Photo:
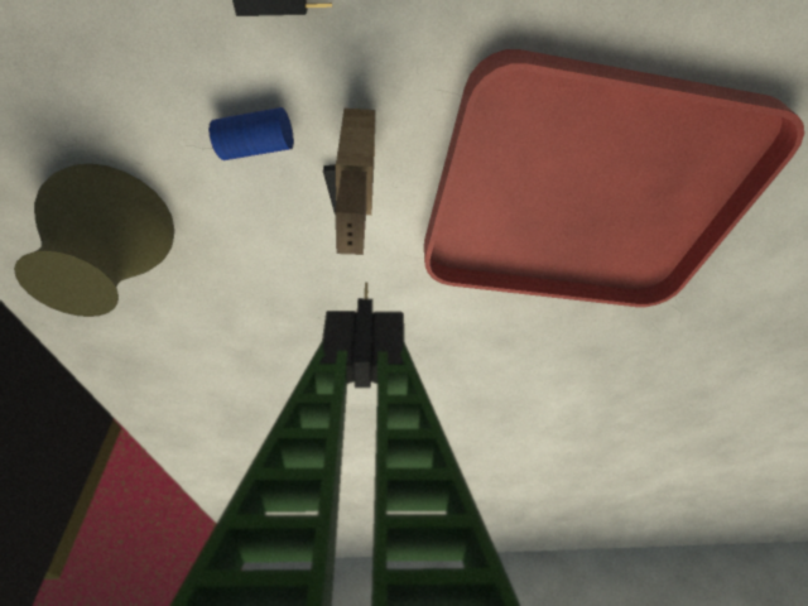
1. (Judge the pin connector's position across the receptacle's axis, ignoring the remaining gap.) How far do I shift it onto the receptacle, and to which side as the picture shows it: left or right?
7 mm to the left
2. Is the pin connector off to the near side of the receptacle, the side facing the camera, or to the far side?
far
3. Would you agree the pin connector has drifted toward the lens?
No
